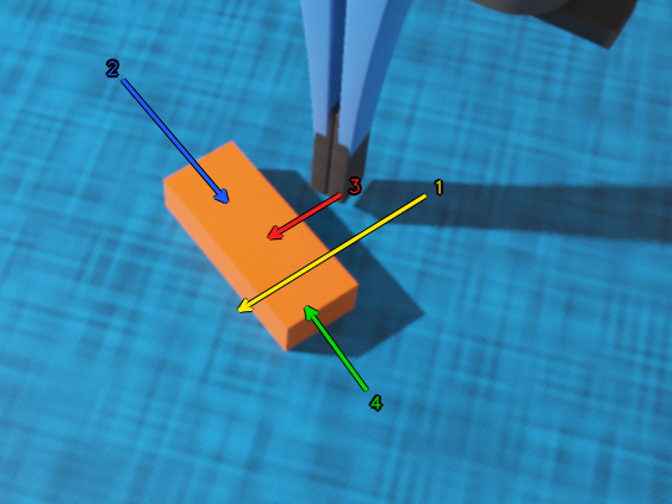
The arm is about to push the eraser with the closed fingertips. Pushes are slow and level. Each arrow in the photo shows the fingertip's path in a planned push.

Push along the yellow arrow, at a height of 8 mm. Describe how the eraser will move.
It slides, and turns clockwise by about 55° (seen from above).
